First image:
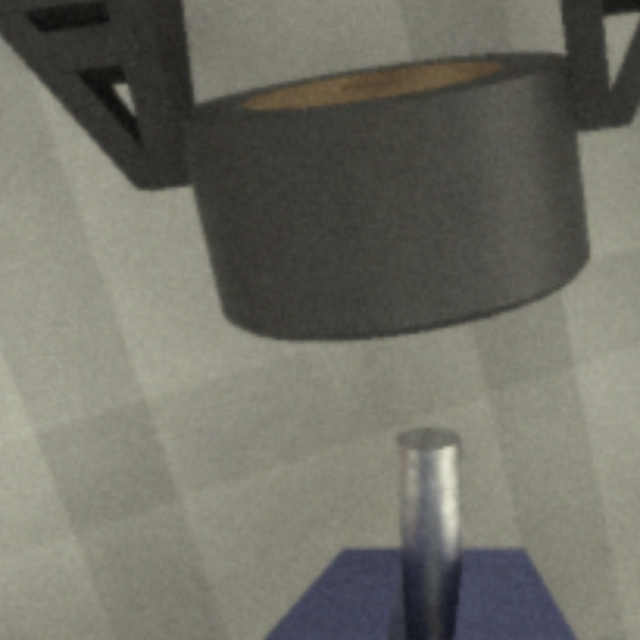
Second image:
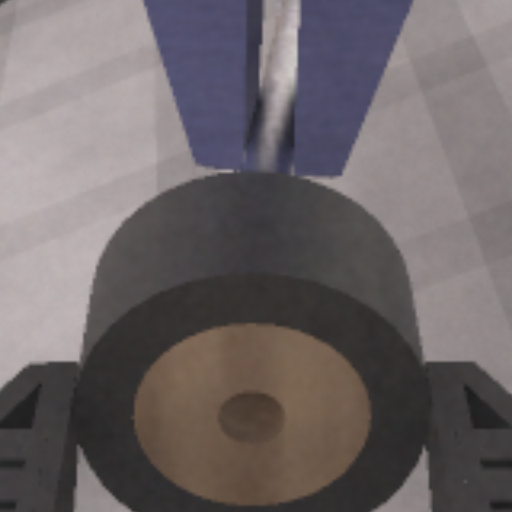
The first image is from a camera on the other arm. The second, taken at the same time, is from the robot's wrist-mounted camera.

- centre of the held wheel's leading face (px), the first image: (408, 286)
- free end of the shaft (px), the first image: (427, 438)
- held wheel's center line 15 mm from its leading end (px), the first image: (374, 90)
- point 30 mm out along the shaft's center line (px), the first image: (411, 56)
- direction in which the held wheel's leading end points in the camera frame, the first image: [0.13, 0.89, 0.44]
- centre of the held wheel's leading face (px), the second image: (251, 301)
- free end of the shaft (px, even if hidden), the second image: (255, 214)
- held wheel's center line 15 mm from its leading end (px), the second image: (251, 414)
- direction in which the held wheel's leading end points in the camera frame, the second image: [0.01, -0.45, 0.89]
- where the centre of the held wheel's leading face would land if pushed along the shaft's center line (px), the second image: (266, 224)
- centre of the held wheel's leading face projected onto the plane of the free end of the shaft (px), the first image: (415, 433)
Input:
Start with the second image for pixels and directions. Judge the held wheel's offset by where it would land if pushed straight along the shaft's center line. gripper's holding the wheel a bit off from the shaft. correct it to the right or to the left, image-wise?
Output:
to the left
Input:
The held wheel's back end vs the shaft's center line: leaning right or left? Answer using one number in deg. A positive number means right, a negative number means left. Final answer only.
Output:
7
